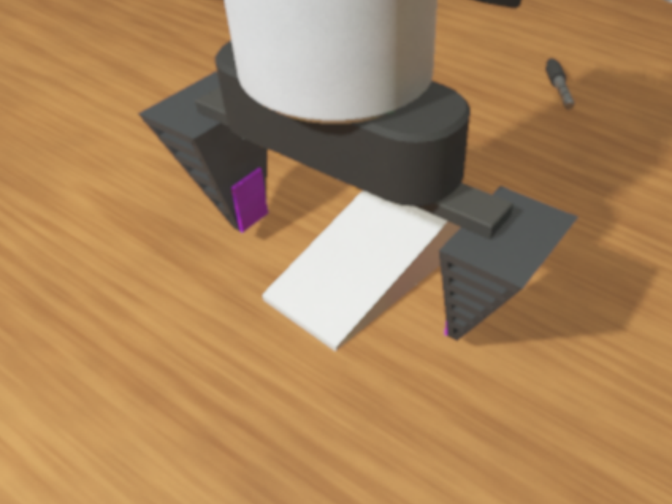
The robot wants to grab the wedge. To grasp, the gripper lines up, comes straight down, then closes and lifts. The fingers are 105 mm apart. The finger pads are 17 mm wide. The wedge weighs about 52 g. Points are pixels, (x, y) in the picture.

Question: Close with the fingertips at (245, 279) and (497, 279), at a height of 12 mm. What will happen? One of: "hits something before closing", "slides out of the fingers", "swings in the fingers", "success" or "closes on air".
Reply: slides out of the fingers
